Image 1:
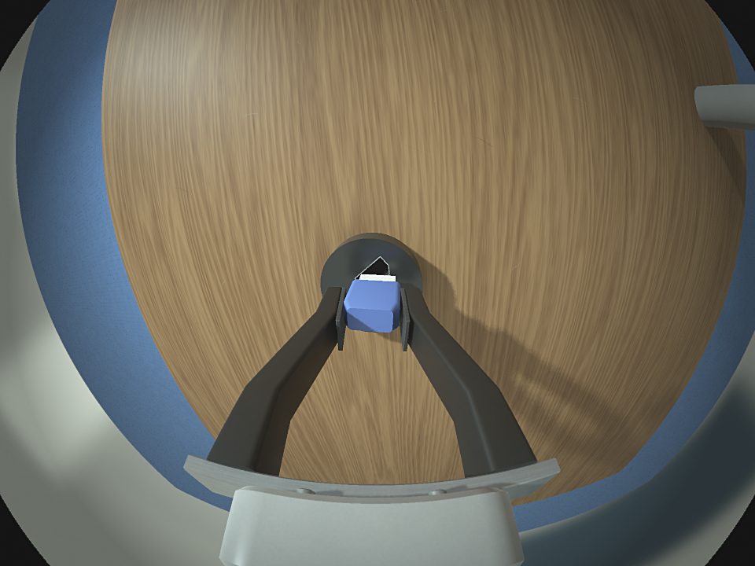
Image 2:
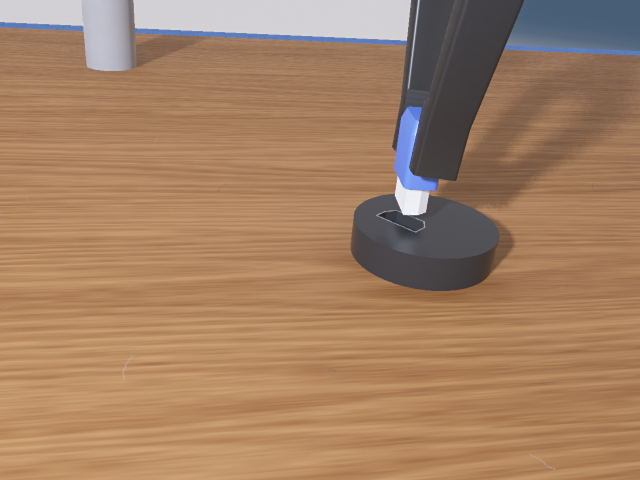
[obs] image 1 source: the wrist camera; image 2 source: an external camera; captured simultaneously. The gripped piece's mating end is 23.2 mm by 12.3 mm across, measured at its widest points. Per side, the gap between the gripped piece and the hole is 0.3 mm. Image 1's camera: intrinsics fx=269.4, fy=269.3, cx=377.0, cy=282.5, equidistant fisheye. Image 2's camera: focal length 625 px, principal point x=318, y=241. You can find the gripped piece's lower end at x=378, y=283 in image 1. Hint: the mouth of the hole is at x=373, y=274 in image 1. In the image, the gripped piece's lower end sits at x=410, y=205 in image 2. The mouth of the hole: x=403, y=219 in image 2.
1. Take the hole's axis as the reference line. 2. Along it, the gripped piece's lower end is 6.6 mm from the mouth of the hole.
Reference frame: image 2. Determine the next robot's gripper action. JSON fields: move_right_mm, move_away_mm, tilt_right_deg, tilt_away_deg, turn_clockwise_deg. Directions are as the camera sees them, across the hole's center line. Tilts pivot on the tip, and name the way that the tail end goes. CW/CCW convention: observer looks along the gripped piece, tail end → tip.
{"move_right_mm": -2.5, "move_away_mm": -4.4, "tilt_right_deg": 0, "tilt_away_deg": 0, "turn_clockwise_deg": -44}
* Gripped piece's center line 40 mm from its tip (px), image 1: x=371, y=312
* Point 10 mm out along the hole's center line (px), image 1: x=372, y=280
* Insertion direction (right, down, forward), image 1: [0.09, -0.40, 0.91]
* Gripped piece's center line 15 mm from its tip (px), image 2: x=414, y=178
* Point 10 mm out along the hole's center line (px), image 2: x=406, y=202
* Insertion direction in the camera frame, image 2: [-0.08, 0.88, 0.47]
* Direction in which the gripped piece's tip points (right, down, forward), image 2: [-0.08, 0.88, 0.47]
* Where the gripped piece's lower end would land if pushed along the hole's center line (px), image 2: x=408, y=217
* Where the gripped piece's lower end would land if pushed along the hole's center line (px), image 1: x=379, y=279
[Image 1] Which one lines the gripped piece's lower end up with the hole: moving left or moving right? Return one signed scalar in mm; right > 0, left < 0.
-4.2
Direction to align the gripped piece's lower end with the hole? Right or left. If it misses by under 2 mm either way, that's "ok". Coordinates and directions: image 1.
Left
